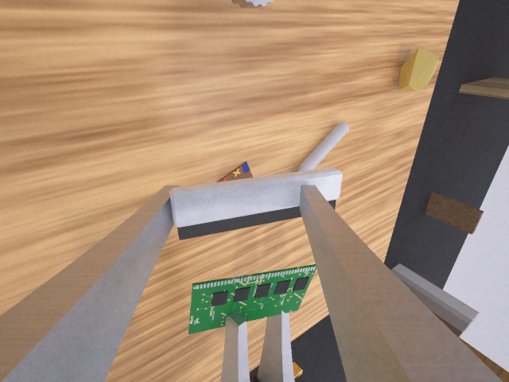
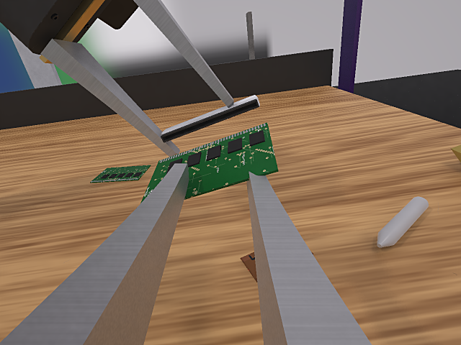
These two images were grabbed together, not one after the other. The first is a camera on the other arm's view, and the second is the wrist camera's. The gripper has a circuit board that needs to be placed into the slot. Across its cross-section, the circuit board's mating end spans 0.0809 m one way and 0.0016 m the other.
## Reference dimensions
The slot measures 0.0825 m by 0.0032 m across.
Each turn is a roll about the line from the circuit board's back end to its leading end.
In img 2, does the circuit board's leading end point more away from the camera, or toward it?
Away
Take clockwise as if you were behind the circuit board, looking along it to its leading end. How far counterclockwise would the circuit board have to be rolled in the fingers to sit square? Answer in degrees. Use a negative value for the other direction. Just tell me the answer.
-22.4
